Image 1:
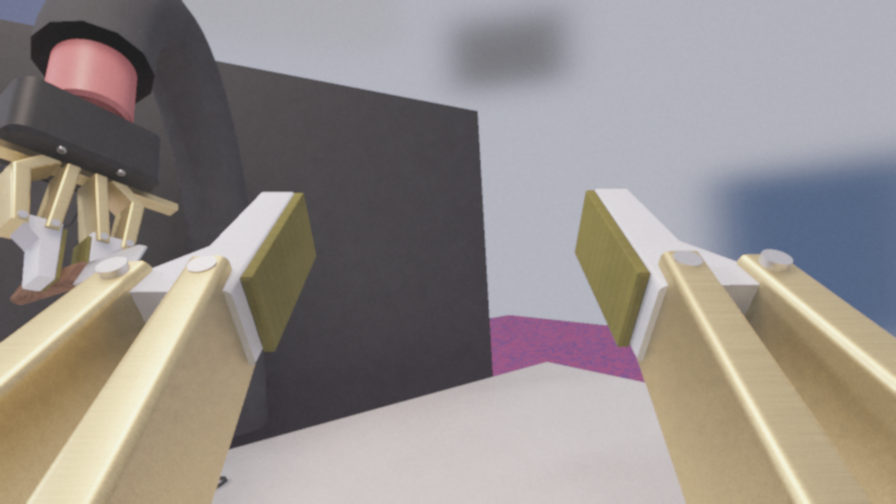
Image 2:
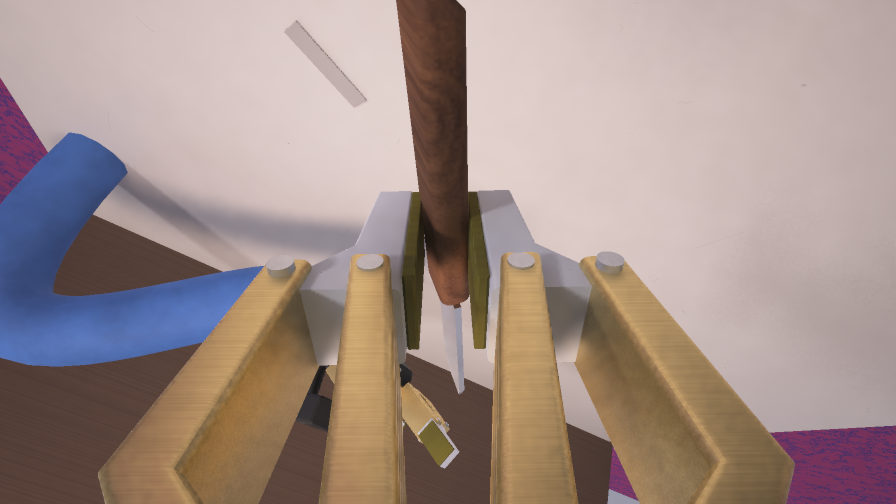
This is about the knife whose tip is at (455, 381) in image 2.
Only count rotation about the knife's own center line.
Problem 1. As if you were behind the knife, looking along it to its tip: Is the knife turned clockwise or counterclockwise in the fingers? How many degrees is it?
Counterclockwise, 18 deg
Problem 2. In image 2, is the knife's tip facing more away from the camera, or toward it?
Away
